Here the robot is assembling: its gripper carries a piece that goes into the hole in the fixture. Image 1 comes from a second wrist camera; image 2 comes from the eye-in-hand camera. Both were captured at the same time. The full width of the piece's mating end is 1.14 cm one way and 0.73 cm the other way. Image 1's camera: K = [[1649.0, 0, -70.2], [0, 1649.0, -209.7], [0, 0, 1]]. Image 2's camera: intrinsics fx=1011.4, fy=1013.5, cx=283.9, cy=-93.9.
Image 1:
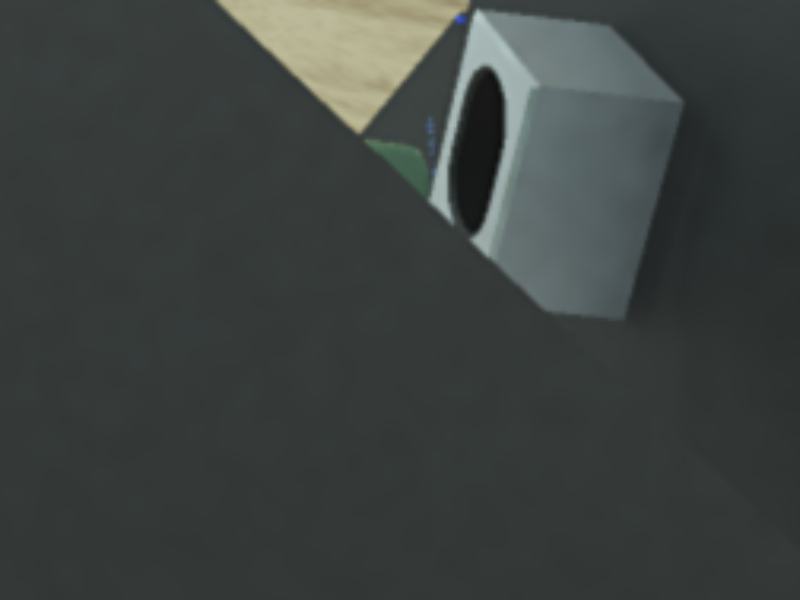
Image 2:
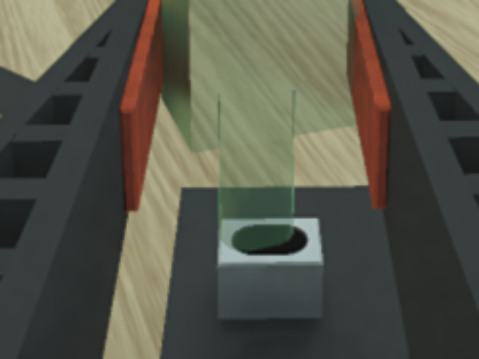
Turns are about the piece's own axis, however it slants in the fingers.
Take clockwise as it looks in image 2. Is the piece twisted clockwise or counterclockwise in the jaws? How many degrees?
counterclockwise, 19°
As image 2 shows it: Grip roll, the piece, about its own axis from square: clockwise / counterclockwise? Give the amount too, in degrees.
counterclockwise, 19°
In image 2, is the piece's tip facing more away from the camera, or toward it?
away
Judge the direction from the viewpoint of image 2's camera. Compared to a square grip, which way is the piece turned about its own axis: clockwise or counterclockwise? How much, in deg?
counterclockwise, 19°
